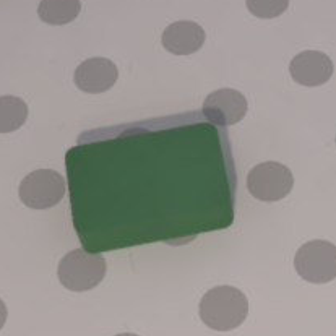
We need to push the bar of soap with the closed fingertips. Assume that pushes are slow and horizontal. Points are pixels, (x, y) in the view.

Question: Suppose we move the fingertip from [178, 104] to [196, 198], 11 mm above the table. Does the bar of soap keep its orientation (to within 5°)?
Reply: No
